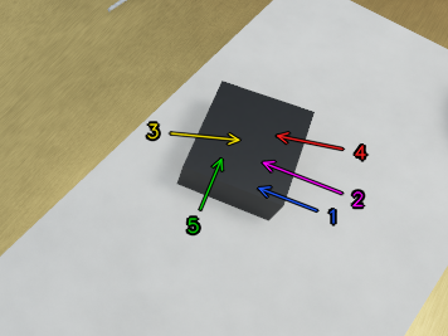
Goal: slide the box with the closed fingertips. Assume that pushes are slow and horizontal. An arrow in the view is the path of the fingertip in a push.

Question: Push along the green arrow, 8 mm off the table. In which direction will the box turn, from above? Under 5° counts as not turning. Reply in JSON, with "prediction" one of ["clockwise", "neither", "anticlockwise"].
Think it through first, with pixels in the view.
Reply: The push goes from (200, 209) to (221, 159).
In the view, it goes mostly up.
The center of mass is at (244, 148). Projected to the push's height, it's at (242, 152).
The push's line passes left of the center of mass.
Pushing up, left of the center of mass, turns it clockwise.
Answer: {"prediction": "clockwise"}
